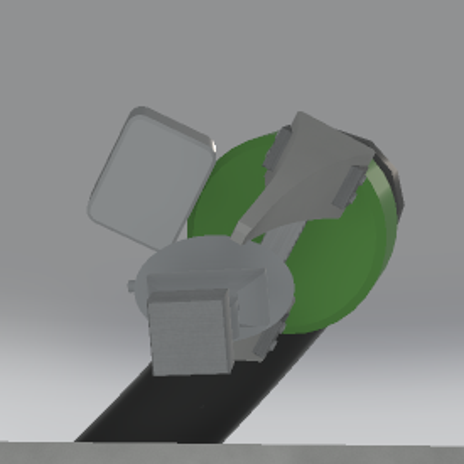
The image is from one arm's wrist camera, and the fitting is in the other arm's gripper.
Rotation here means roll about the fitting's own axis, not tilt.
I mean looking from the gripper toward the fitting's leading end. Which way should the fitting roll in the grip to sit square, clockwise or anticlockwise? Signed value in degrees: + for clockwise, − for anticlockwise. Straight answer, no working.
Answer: -31.3
